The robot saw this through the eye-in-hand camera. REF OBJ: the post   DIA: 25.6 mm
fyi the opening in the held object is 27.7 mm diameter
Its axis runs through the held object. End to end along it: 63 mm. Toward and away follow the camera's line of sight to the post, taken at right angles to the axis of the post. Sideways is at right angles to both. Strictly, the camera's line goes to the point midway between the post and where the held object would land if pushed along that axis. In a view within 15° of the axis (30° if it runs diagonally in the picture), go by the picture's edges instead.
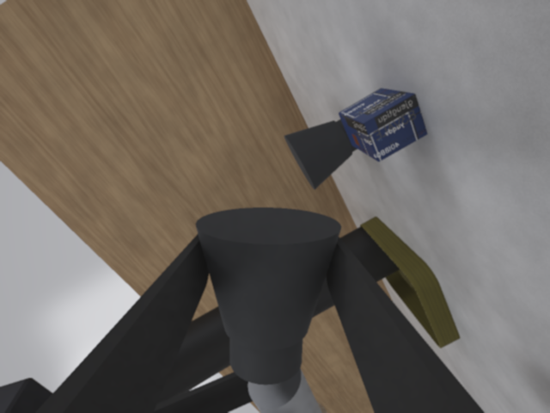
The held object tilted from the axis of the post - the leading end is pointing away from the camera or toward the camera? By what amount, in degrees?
10.0 degrees toward
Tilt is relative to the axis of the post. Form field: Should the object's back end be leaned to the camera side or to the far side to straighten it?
The back end should be leaned 10.0° to the camera side.
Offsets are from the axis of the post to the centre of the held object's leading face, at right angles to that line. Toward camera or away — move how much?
2 mm toward the camera.
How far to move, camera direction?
2 mm toward the camera.
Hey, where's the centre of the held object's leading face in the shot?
(265,358)
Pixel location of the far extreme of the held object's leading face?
(251,338)
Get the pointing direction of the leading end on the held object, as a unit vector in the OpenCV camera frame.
[-0.02, 0.98, 0.20]
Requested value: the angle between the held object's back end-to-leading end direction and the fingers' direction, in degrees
90.0
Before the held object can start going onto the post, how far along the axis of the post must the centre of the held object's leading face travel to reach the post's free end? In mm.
12 mm
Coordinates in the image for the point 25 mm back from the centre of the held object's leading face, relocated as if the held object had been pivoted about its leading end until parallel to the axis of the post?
(246,323)
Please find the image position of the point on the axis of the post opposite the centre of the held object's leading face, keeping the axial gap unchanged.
(265,364)
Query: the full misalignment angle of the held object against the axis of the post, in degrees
27.7
